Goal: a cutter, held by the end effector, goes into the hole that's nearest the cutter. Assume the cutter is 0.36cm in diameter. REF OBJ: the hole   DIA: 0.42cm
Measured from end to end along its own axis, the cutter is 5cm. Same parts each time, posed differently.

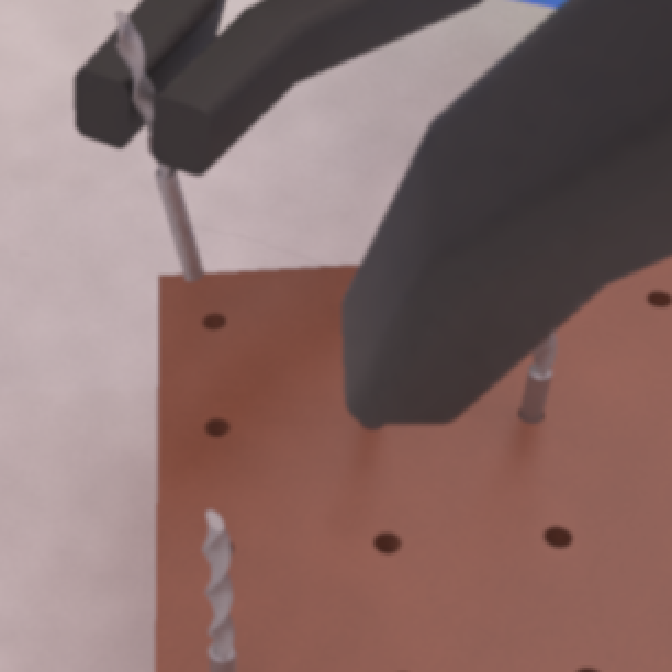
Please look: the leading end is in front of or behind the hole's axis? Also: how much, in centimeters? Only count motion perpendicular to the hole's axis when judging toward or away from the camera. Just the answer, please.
0.17 cm behind

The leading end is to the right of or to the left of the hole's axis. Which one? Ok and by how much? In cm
0.30 cm left

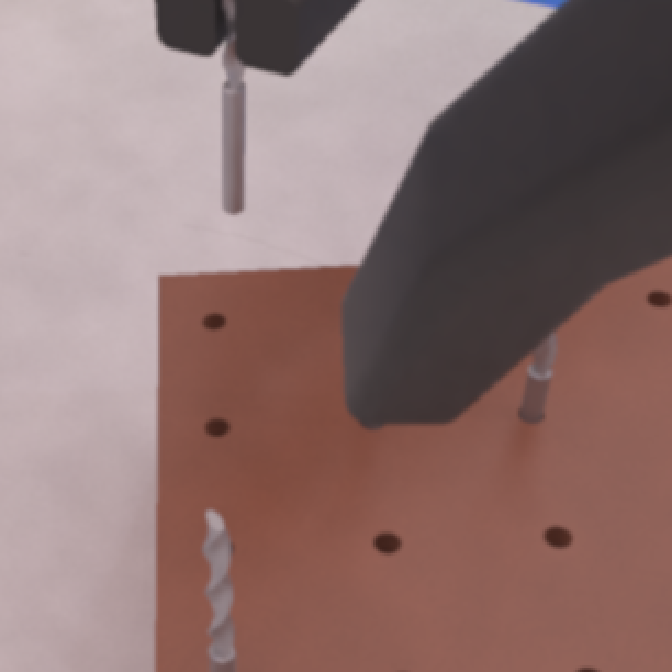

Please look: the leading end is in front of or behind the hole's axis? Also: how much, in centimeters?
0.22 cm in front

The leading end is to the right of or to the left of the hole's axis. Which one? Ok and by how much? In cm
0.38 cm right

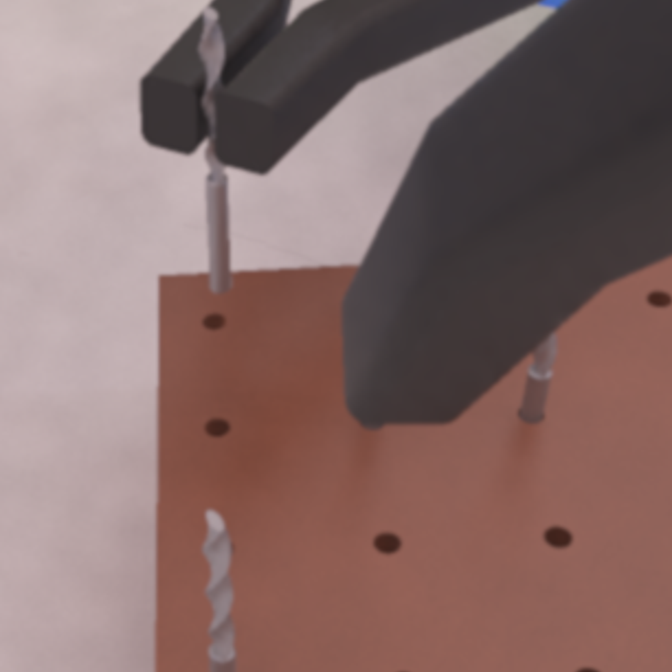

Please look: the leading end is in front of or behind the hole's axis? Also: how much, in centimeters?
0.29 cm in front

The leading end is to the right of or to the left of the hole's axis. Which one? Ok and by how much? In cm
0.13 cm right

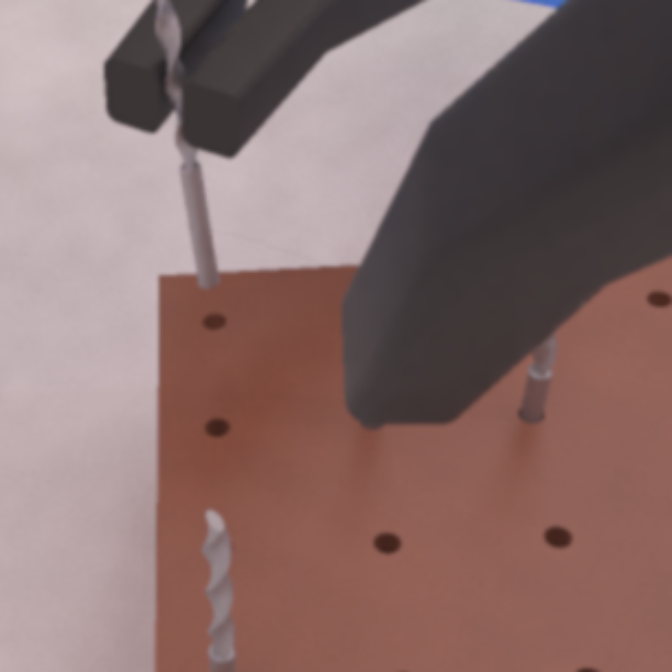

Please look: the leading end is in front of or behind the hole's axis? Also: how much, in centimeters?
0.09 cm in front

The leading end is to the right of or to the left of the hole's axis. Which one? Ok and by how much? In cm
0.06 cm left

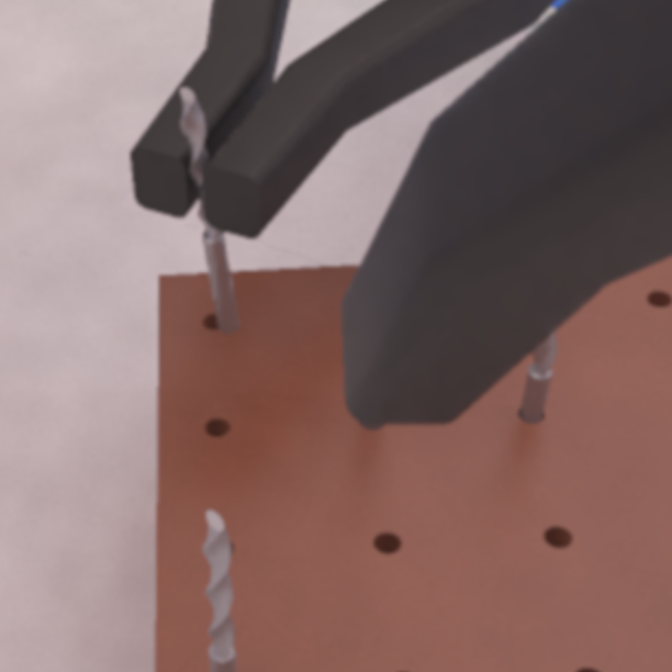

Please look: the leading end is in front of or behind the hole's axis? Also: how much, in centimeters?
0.25 cm in front

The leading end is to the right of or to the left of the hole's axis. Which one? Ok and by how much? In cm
0.25 cm right

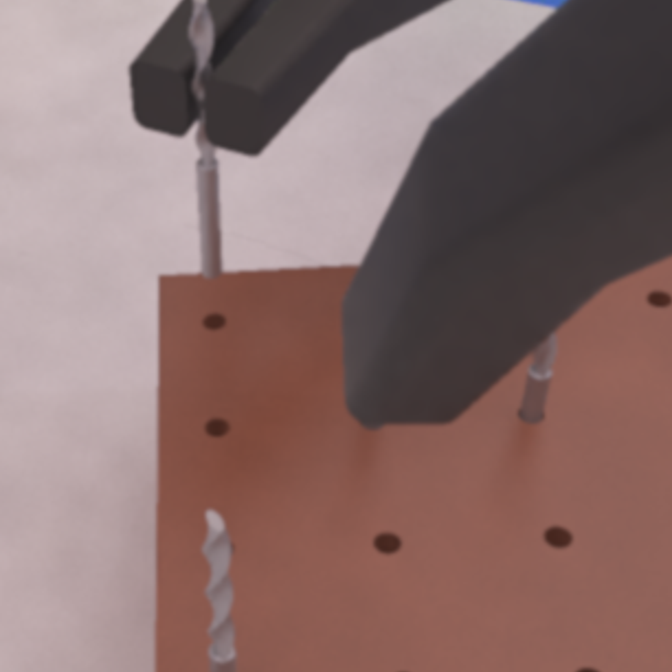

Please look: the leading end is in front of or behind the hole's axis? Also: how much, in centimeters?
0.00 cm

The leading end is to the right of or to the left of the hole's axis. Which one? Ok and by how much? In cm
0.00 cm

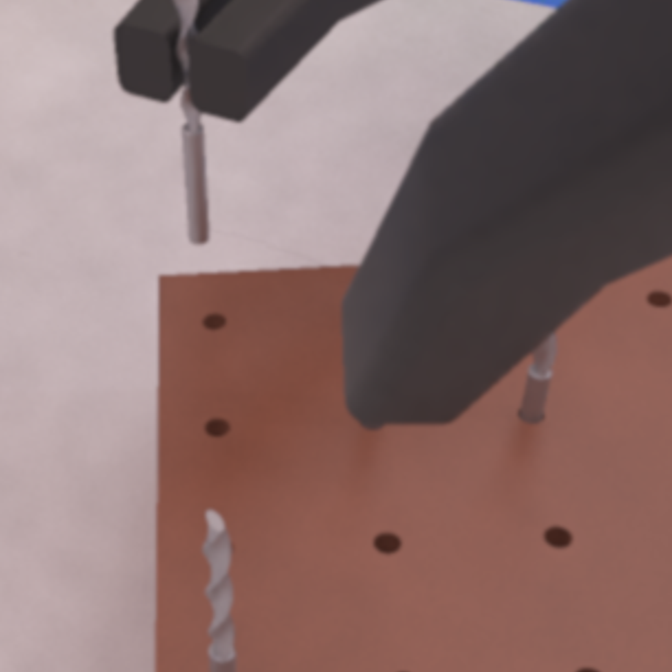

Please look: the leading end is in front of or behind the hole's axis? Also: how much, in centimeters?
0.28 cm behind

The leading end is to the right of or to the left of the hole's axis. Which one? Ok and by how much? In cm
0.19 cm left

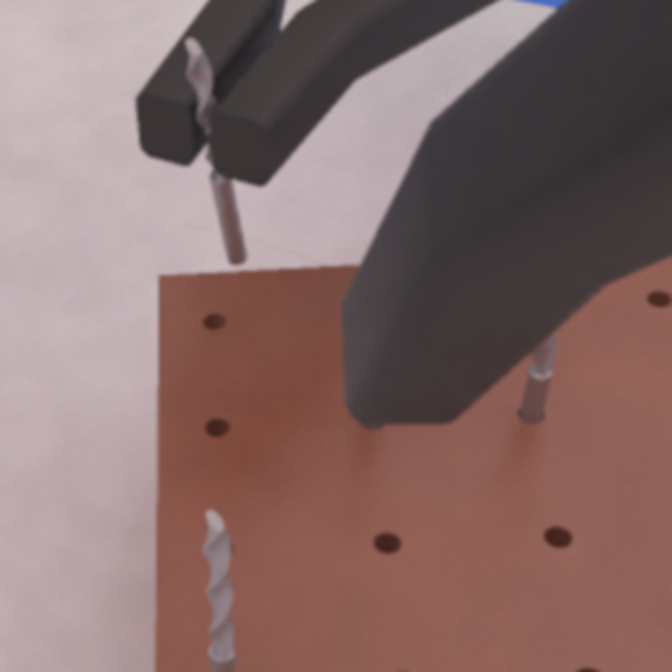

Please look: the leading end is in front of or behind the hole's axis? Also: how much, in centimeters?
0.65 cm behind

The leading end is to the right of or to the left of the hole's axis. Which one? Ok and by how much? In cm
0.44 cm right
